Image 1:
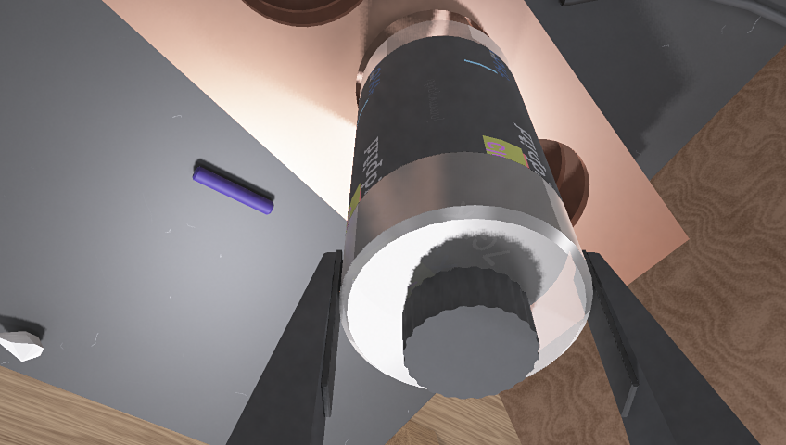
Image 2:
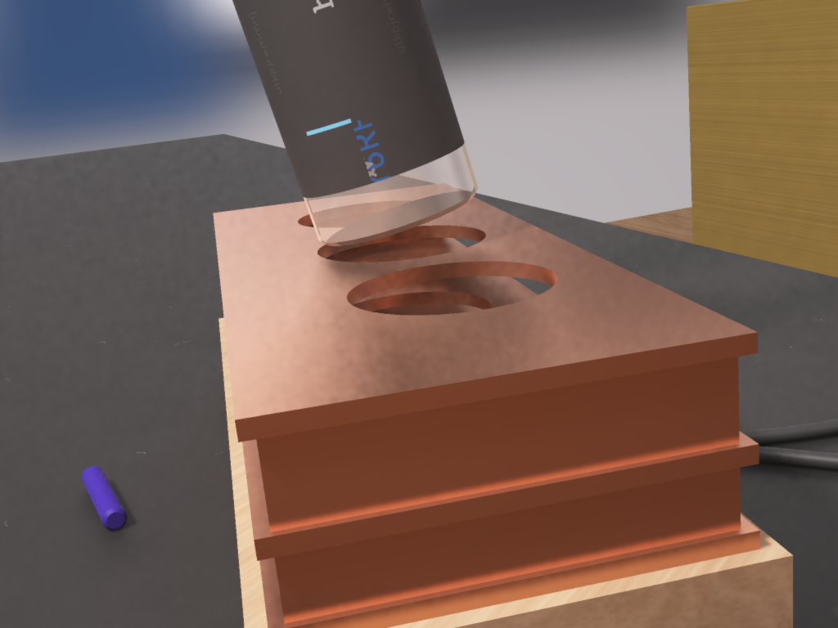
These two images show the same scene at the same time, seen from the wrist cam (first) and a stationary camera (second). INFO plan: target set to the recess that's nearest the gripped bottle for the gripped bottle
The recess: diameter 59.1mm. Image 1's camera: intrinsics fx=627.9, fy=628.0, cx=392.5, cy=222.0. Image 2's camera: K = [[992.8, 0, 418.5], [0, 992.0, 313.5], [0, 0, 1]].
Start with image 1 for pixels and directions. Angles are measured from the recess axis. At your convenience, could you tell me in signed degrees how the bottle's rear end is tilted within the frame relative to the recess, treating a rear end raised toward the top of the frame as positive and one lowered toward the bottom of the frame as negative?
-6°

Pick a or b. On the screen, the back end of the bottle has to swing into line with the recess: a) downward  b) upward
b

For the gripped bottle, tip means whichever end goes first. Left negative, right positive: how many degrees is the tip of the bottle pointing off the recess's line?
11°

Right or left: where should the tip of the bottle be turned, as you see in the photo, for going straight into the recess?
left
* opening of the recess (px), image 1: [430, 87]
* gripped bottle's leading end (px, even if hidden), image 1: [436, 94]
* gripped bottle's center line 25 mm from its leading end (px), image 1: [440, 124]
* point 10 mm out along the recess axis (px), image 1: [436, 95]
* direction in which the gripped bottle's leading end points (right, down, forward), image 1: [0.00, -0.59, 0.81]
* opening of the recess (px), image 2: [401, 242]
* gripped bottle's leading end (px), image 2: [399, 217]
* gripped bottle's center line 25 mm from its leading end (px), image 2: [376, 148]
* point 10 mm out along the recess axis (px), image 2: [398, 214]
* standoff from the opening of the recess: 8.8 mm
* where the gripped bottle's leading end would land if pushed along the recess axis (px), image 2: [402, 242]
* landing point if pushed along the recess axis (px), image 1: [431, 87]
